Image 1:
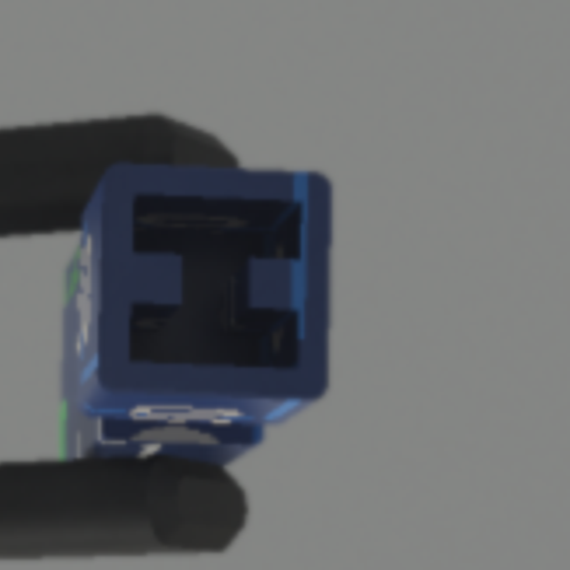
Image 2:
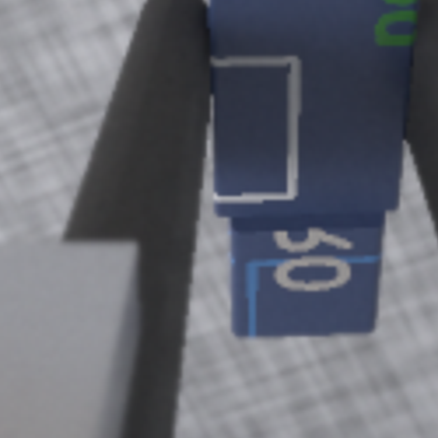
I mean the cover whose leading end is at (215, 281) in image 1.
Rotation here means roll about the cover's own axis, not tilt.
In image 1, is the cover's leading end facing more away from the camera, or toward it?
toward
